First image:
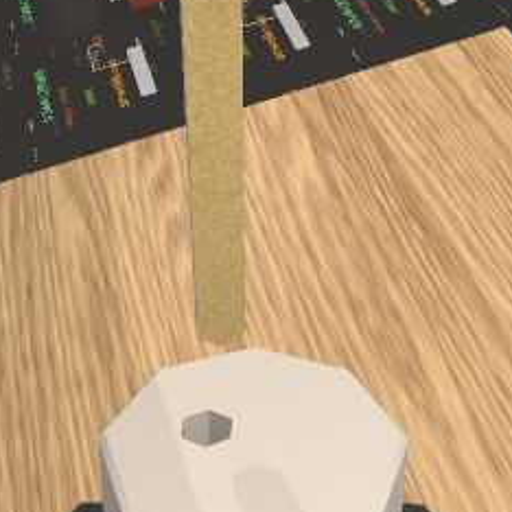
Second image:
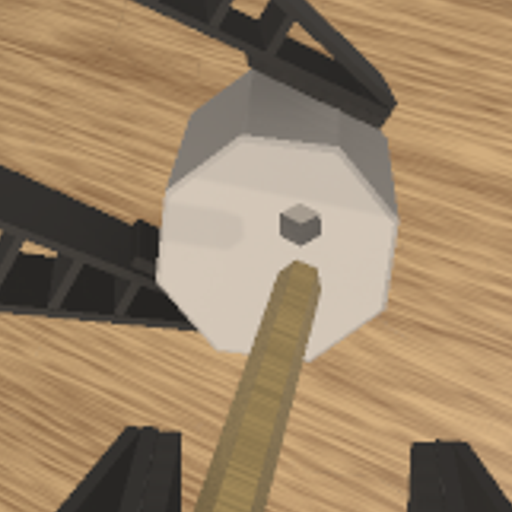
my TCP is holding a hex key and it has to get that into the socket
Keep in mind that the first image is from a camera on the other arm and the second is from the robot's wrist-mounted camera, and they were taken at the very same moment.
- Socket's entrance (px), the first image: (206, 427)
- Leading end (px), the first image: (220, 331)
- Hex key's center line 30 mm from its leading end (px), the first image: (213, 102)
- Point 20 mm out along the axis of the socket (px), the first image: (204, 287)
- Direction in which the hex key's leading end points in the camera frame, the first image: [0.00, 0.88, 0.48]
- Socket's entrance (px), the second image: (300, 224)
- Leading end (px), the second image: (300, 280)
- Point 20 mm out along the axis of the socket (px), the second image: (297, 290)
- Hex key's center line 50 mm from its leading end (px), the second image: (235, 493)
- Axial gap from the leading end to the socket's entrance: 13.4 mm
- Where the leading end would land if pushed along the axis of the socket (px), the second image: (301, 237)
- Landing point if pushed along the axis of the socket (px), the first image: (220, 421)
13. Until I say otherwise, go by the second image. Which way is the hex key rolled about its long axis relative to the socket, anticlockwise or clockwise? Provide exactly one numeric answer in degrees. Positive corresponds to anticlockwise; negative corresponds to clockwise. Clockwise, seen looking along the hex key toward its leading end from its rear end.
+10
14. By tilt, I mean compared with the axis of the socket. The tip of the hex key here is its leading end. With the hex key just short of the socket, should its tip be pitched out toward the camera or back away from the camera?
Out toward the camera
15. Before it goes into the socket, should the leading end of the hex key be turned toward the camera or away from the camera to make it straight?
toward
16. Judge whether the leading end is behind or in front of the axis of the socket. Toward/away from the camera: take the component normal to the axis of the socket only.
Behind
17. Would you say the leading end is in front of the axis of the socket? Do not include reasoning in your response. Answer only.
No
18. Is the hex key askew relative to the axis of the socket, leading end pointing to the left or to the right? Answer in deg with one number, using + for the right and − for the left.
+6
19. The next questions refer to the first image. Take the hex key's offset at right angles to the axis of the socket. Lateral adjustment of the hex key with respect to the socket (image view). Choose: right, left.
Left
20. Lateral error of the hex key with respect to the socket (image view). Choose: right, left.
Right
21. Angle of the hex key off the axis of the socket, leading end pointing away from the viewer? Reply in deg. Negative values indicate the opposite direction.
+7
